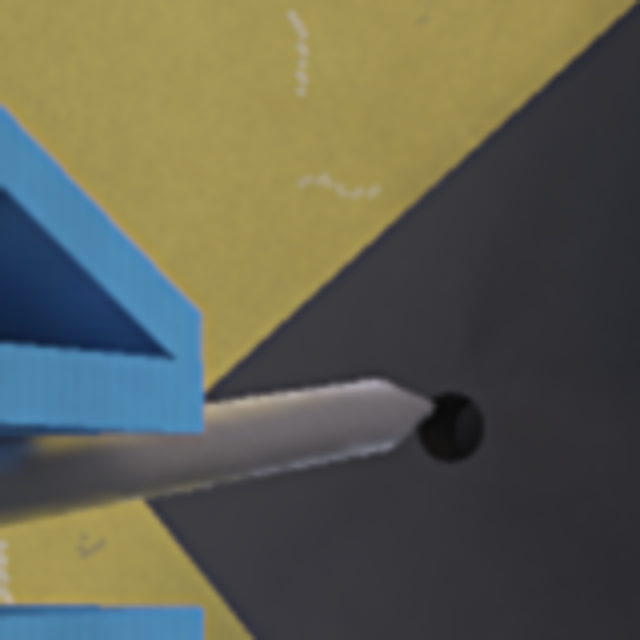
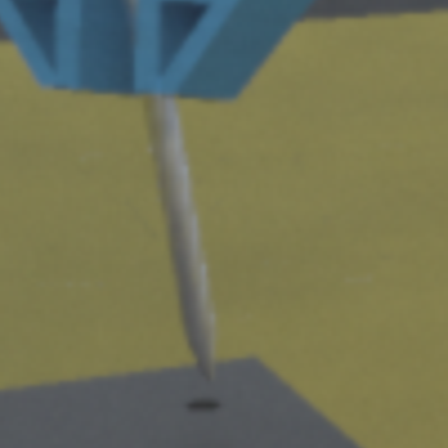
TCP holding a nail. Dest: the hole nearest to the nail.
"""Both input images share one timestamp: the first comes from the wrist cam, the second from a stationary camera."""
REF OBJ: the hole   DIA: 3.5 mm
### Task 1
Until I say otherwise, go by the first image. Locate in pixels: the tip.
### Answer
(428, 406)

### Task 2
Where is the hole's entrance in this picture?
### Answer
(450, 427)

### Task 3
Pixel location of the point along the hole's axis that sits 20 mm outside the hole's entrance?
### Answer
(212, 407)

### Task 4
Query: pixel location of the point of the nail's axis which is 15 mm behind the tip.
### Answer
(250, 437)

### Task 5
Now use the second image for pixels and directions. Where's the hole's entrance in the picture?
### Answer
(203, 405)

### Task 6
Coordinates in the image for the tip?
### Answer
(209, 381)

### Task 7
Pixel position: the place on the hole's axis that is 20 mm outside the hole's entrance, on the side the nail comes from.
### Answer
(193, 210)

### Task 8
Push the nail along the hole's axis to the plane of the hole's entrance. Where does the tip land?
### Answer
(210, 406)

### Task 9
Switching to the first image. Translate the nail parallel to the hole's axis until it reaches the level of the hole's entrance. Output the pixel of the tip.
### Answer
(455, 409)

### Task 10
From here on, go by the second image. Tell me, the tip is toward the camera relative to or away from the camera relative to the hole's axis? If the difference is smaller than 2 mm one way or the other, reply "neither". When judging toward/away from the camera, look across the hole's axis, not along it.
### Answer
neither

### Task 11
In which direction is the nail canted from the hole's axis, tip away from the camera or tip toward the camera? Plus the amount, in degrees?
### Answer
3.6 degrees toward

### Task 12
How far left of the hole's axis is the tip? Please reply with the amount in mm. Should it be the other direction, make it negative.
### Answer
-0.7

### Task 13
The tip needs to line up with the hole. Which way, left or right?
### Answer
left

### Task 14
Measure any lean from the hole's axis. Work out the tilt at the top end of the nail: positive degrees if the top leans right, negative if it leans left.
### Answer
-7.0°

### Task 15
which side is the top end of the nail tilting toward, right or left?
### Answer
left
